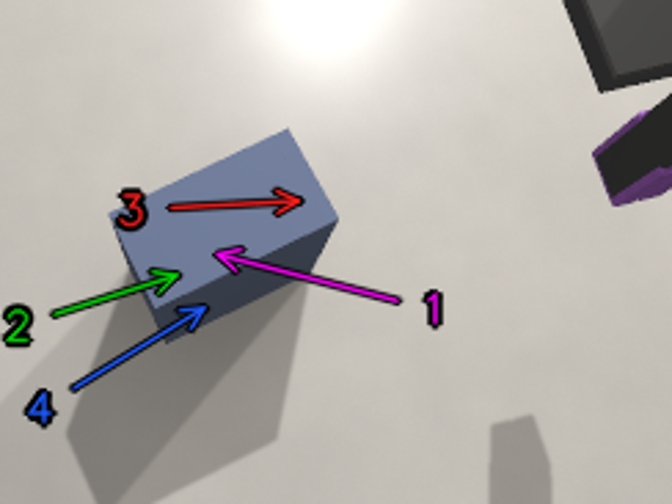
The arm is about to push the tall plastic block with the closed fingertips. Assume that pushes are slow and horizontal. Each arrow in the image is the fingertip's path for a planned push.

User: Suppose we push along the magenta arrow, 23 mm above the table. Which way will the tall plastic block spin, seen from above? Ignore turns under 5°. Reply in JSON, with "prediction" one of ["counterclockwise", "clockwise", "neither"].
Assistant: {"prediction": "counterclockwise"}
